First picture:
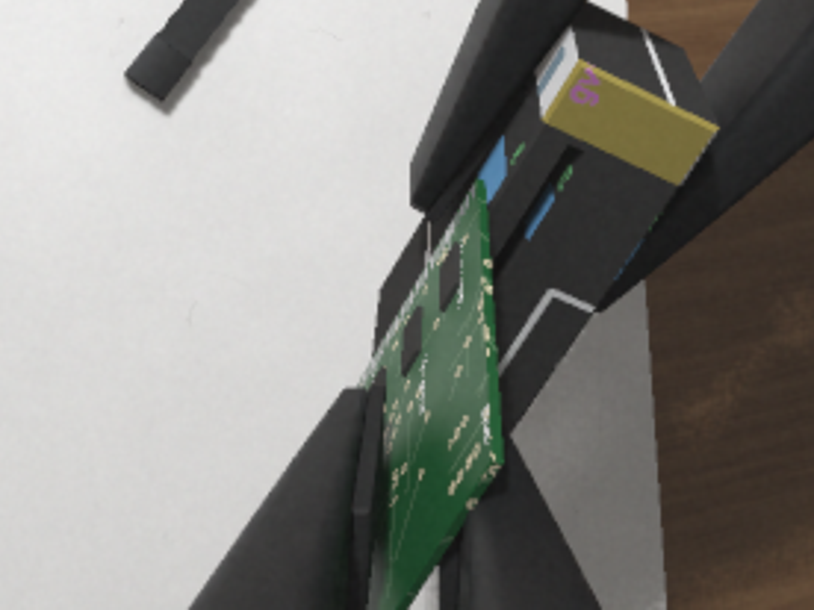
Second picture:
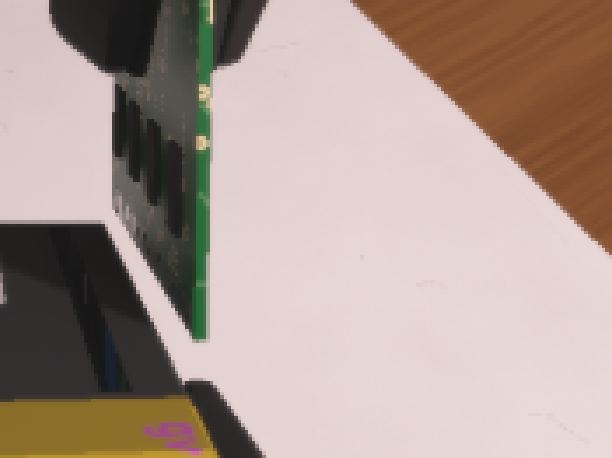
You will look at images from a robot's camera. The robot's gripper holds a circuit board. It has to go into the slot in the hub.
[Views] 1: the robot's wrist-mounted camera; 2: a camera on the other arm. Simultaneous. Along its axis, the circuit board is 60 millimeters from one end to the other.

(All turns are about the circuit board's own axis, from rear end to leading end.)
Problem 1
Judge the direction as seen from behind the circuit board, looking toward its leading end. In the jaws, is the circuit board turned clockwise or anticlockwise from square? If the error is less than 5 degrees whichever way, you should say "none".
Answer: clockwise

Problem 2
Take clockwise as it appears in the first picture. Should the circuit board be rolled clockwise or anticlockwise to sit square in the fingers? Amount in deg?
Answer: anticlockwise, 23.7 degrees
